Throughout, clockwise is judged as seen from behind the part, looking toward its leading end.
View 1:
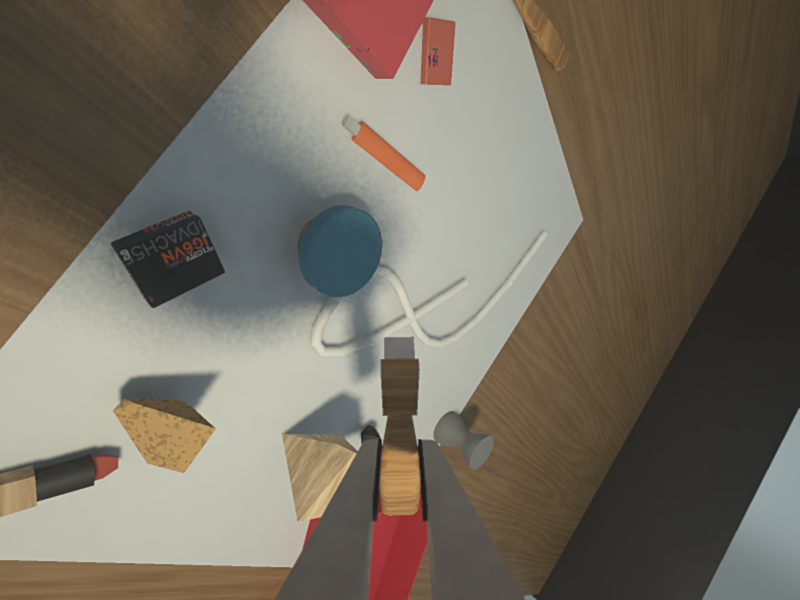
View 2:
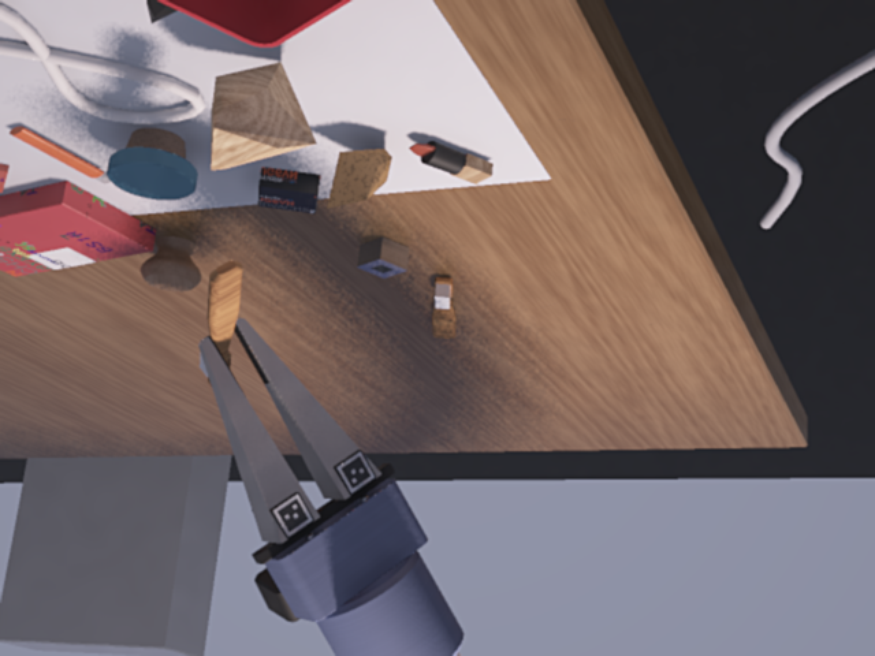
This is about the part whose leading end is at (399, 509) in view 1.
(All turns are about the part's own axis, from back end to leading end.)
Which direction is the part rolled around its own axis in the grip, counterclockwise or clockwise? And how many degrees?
counterclockwise, 2°
